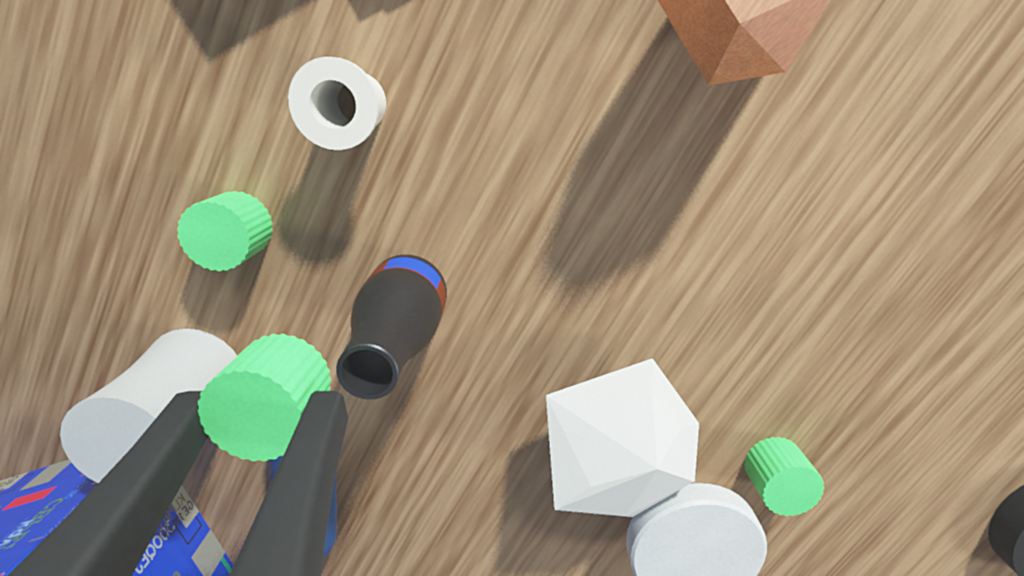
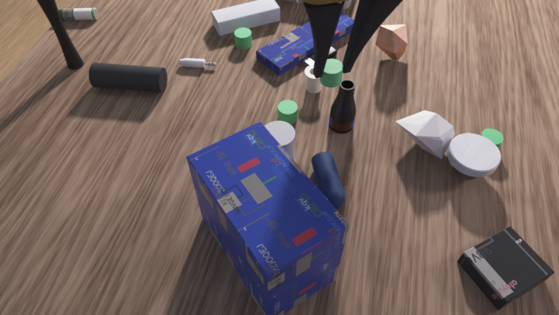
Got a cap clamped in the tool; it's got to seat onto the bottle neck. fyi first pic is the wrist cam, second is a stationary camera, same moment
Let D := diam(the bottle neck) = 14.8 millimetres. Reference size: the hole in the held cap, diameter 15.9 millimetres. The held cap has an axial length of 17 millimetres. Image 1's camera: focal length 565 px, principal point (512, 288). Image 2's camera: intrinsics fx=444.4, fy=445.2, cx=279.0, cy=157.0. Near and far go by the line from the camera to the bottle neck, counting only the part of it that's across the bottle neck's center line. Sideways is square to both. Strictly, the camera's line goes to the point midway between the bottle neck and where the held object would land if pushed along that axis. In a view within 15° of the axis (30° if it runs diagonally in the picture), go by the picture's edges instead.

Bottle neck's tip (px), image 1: (367, 372)
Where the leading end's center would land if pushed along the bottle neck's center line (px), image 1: (296, 361)
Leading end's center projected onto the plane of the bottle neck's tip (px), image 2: (330, 85)

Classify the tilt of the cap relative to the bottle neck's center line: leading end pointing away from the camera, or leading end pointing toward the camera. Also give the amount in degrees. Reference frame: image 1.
Toward, 1°
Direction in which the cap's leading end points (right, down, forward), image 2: [0.03, 0.61, 0.79]

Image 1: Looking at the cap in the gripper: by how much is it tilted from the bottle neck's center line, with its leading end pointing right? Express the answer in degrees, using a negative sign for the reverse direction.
2

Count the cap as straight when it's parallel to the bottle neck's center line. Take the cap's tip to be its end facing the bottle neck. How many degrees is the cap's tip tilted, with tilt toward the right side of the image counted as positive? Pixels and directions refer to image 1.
2°
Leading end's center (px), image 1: (285, 375)
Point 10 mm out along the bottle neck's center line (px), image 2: (348, 76)
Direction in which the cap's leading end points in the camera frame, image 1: [0.03, -0.34, 0.94]
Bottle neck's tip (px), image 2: (347, 84)
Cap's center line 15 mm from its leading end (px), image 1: (254, 412)
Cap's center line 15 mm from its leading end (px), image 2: (331, 67)

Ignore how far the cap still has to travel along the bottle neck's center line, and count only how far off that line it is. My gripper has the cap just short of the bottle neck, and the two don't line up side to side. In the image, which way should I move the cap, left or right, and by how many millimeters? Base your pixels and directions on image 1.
Right, 15 mm

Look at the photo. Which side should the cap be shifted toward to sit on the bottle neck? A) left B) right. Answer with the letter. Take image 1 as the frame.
B
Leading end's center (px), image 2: (330, 80)
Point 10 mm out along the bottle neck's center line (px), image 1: (356, 394)

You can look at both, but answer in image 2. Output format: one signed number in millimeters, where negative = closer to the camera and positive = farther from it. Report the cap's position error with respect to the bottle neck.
-4

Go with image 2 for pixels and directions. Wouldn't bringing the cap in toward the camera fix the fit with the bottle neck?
No
